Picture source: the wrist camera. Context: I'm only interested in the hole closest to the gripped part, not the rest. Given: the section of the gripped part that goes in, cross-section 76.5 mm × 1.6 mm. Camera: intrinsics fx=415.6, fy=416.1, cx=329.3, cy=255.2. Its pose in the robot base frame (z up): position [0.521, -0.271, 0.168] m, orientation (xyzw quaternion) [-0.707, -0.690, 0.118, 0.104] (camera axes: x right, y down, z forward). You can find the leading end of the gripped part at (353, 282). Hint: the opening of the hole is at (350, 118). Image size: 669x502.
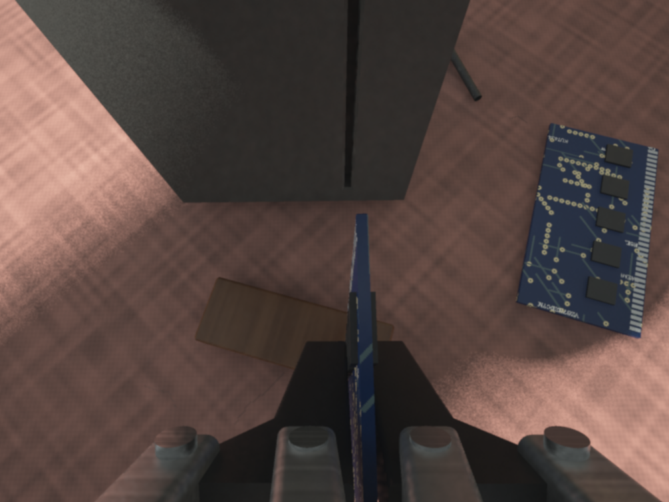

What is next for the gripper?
It's lined up and straight, so slide it straight in.
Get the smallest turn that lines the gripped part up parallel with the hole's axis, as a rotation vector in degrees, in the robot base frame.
[0, 0, 0]
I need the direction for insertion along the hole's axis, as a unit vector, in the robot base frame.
[-1.00, 0.02, 0.00]
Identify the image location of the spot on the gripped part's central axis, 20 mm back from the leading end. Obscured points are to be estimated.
(355, 376)
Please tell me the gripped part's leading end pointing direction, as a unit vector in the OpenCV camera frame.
[0.00, -0.95, 0.31]
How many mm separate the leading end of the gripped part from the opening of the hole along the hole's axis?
43 mm
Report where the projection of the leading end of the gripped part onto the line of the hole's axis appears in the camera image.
(353, 282)
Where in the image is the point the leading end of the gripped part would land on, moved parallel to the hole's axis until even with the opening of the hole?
(350, 119)
